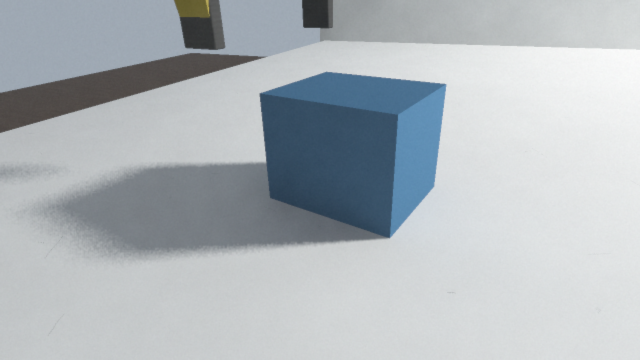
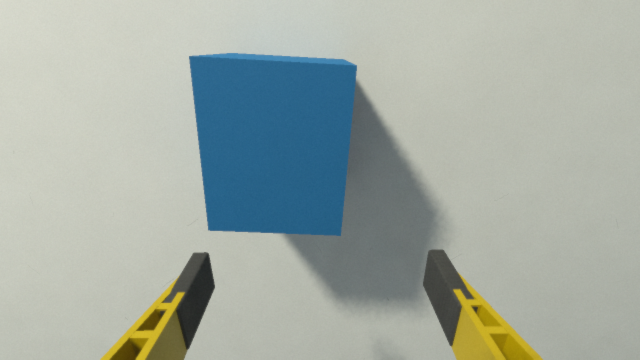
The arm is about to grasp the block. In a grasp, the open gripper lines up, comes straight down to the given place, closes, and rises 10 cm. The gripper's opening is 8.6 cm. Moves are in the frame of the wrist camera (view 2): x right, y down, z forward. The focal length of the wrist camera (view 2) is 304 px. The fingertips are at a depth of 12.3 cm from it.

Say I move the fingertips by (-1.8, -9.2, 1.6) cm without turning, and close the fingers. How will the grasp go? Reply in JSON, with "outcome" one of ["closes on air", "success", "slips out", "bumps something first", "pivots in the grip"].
{"outcome": "success"}

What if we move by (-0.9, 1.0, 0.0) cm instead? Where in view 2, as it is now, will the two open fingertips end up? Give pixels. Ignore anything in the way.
(191, 294) and (404, 292)

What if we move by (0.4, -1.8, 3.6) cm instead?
(244, 215) and (409, 213)
